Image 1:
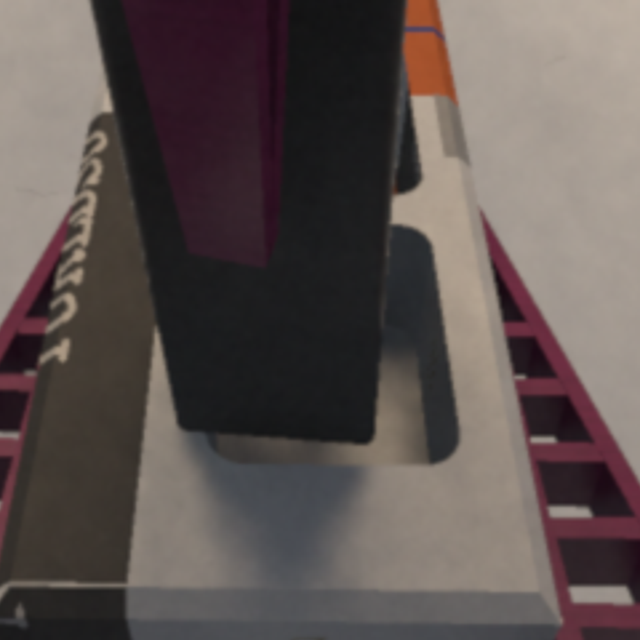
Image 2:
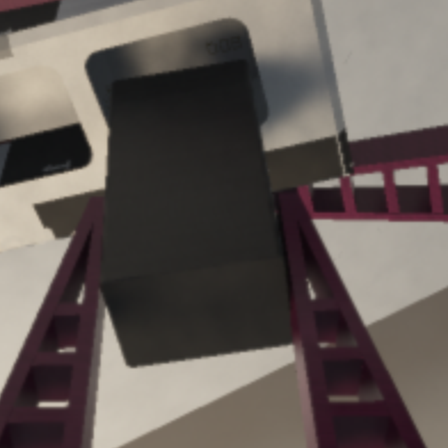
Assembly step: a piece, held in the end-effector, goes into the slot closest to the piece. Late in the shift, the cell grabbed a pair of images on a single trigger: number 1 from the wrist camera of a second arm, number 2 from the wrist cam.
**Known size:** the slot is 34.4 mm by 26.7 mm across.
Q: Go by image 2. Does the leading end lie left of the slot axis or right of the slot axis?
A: Right
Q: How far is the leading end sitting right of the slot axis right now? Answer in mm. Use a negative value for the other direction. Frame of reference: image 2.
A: +1.7
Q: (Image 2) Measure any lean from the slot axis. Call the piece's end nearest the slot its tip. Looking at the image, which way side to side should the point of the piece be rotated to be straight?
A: Right
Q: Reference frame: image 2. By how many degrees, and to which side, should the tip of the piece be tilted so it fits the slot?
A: 2° to the right
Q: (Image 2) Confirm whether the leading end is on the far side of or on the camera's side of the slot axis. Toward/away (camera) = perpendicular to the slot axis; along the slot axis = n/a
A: Far side
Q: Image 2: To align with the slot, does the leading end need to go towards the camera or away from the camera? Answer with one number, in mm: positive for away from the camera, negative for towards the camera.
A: -4.4
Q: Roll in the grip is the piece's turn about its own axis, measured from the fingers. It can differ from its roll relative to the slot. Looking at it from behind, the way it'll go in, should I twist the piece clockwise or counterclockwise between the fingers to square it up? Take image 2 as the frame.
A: clockwise
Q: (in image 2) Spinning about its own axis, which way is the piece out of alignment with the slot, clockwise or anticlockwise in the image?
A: It's out clockwise.
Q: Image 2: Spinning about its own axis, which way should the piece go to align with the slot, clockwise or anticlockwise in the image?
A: It should go anticlockwise.
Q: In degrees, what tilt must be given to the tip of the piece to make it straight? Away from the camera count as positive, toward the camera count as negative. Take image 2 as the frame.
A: +2°
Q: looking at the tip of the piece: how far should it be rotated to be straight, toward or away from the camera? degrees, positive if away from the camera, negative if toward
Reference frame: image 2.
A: +2°
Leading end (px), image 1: (286, 329)
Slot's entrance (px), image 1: (328, 331)
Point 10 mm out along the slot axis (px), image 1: (332, 273)
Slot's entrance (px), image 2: (178, 90)
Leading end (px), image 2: (186, 111)
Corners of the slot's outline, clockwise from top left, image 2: (78, 55), (244, 13), (272, 124), (120, 159)
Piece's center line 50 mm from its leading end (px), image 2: (198, 278)
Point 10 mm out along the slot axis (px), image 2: (178, 116)
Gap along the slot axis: 0.9 mm
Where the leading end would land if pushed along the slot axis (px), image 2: (186, 109)
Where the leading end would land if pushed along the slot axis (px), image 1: (286, 334)
